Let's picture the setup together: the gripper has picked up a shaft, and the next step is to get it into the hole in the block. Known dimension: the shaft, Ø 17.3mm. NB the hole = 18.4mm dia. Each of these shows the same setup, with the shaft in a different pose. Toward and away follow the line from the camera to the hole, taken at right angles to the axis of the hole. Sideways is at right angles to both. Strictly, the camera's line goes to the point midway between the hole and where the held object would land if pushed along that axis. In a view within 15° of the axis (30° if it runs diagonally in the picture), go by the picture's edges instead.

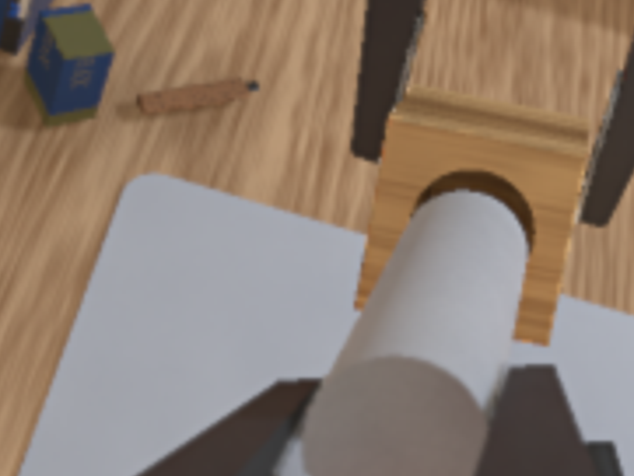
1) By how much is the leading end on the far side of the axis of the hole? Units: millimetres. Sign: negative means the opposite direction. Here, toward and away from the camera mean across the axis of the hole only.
0
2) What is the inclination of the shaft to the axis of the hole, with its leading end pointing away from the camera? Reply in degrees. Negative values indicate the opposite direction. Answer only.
0
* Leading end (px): [464, 252]
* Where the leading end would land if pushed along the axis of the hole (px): [471, 231]

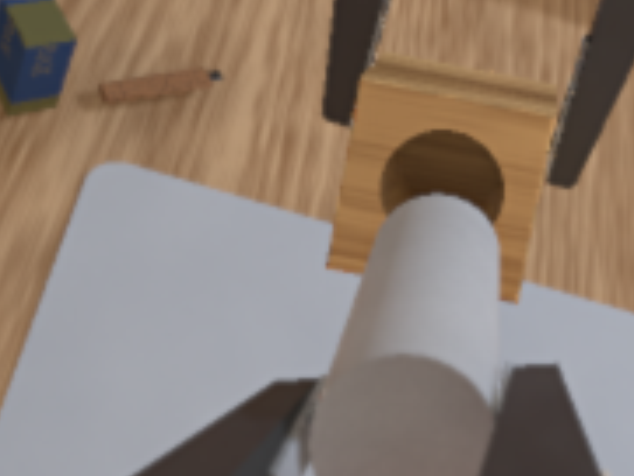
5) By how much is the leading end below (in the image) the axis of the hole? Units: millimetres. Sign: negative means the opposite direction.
5
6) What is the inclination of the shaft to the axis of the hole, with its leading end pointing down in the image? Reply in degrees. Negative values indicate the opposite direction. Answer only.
0
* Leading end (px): [436, 256]
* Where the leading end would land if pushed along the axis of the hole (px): [446, 225]

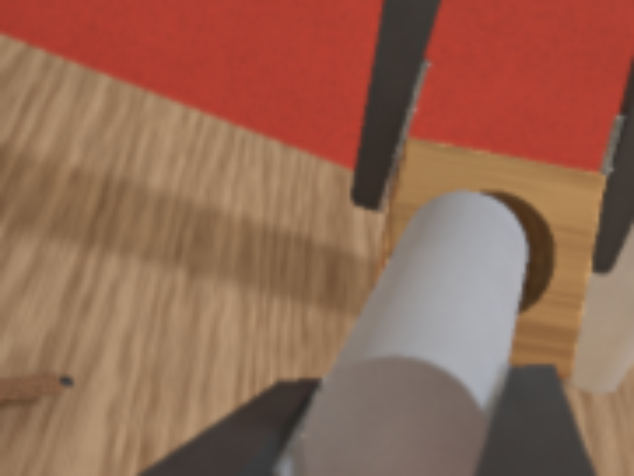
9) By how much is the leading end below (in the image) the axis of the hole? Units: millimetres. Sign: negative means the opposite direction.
0
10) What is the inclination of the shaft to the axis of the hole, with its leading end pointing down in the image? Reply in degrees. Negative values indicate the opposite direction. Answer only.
-18
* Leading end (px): [464, 252]
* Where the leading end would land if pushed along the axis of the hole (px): [460, 254]

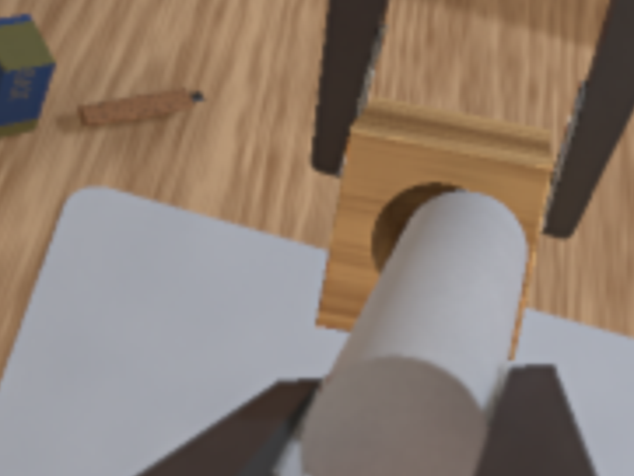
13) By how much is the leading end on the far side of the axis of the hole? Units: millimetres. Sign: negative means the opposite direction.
-2
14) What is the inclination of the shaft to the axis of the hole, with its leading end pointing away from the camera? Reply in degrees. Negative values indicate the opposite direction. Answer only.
-1
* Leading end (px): [464, 252]
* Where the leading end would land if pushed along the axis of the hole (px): [467, 235]

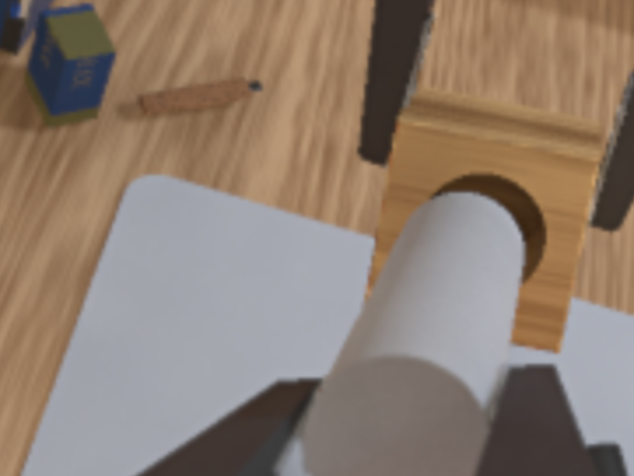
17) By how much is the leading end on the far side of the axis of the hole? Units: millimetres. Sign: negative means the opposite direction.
1
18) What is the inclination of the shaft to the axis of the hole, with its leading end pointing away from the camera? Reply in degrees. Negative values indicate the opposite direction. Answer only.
0
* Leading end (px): [460, 253]
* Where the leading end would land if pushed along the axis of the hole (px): [466, 238]

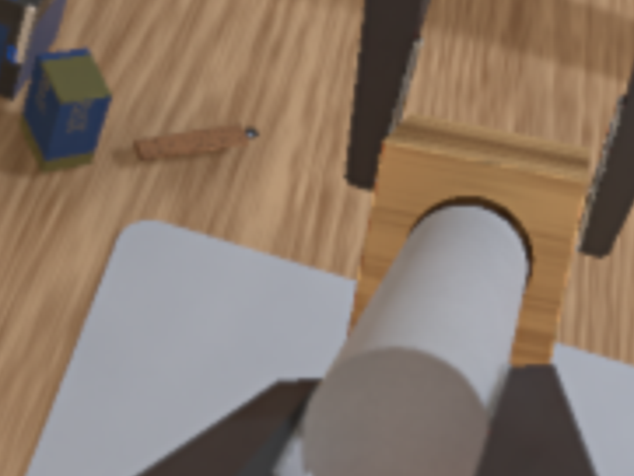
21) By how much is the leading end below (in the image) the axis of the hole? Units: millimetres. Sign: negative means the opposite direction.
0
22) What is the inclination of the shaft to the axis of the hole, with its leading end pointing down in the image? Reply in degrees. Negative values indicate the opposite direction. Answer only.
0
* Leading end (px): [463, 267]
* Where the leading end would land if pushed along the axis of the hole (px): [467, 259]

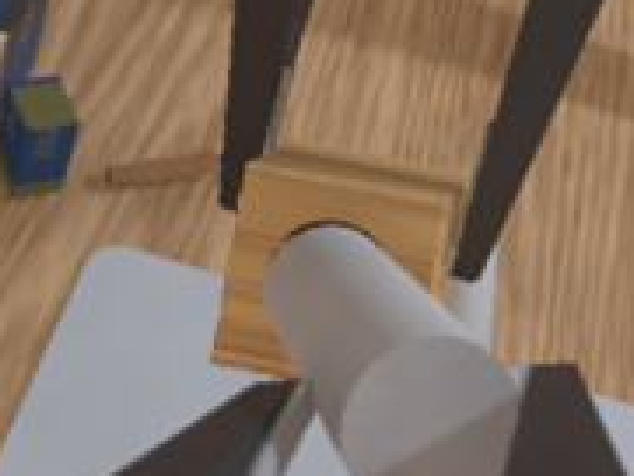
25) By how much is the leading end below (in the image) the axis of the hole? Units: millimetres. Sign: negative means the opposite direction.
-1
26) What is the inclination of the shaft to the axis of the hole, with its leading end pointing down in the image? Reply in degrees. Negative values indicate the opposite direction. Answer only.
1
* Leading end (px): [328, 289]
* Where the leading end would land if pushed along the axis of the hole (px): [342, 273]

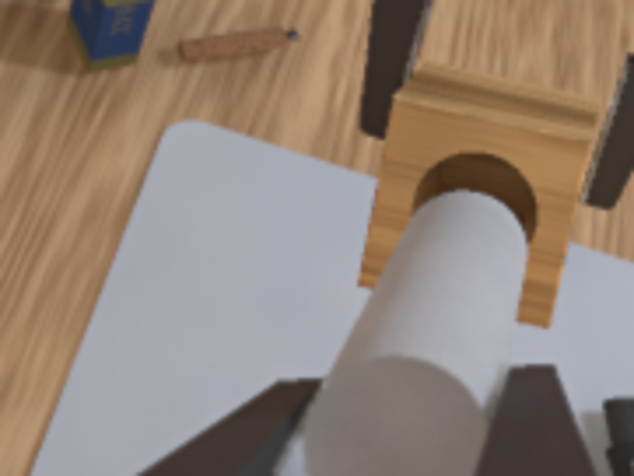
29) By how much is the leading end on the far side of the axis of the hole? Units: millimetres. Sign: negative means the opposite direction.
2
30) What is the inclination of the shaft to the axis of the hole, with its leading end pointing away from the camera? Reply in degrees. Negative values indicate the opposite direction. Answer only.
3
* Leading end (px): [464, 252]
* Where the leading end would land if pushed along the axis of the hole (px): [475, 226]
